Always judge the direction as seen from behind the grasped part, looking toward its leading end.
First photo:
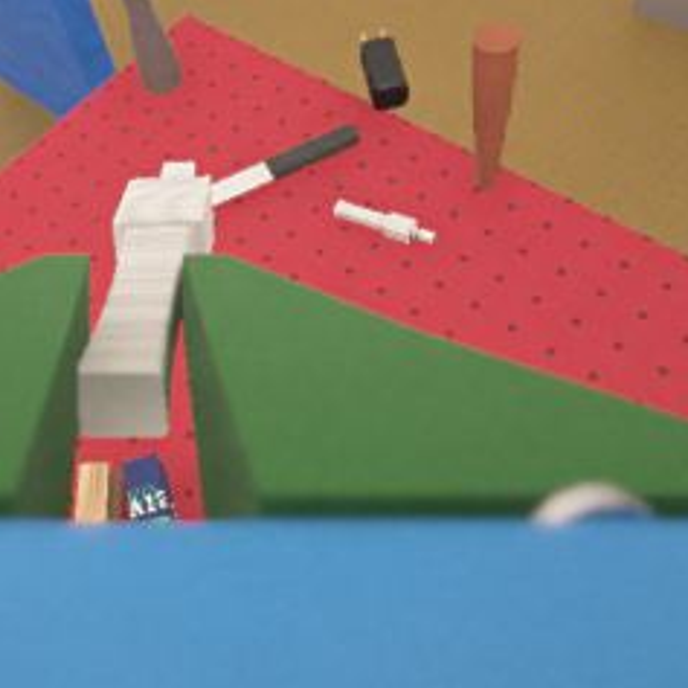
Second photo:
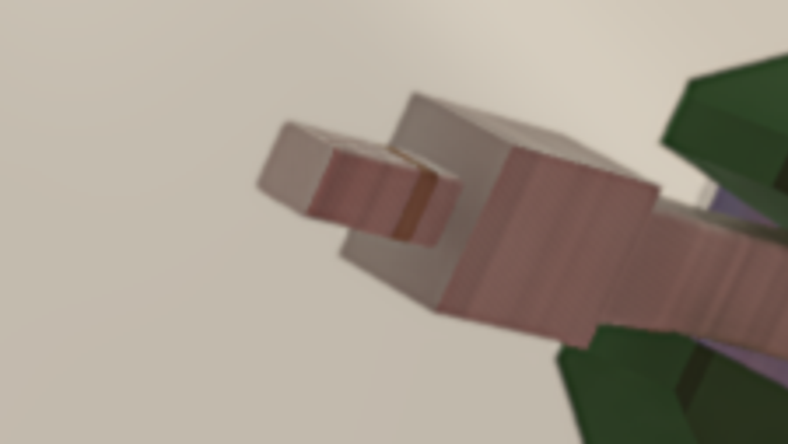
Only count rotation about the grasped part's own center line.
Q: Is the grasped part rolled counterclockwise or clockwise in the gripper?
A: counterclockwise
